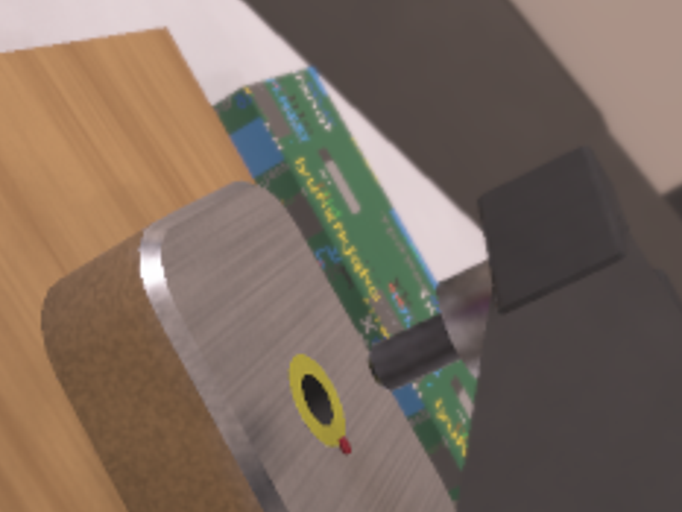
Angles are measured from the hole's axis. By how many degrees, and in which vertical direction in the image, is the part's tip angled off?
3° up

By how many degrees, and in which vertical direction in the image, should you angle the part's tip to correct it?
3° down

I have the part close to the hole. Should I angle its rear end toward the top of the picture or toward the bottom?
Top
